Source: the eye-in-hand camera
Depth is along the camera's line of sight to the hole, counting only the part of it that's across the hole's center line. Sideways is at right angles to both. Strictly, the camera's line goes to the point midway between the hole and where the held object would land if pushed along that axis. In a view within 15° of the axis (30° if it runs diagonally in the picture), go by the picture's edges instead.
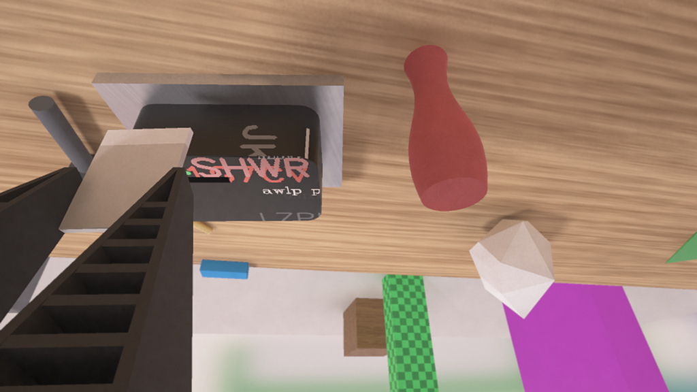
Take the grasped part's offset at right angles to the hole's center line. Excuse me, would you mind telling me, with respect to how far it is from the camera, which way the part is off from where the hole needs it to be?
Too near the camera

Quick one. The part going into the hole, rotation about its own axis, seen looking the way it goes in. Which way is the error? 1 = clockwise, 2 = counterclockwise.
2

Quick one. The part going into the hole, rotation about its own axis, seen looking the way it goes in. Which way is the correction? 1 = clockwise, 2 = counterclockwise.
1

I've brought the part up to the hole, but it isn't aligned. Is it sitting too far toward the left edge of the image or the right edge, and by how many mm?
The left edge, 15.4 mm

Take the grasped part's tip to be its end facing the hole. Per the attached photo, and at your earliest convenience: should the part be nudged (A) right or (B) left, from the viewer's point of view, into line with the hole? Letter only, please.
A

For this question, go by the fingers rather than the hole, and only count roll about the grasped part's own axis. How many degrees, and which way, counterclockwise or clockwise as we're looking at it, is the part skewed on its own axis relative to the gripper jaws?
4 degrees counterclockwise

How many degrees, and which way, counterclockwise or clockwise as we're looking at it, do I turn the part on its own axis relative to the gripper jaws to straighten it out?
4 degrees clockwise

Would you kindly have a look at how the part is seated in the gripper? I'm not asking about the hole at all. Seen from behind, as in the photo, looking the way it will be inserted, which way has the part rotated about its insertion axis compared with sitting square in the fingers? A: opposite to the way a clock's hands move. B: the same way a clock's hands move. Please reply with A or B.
A
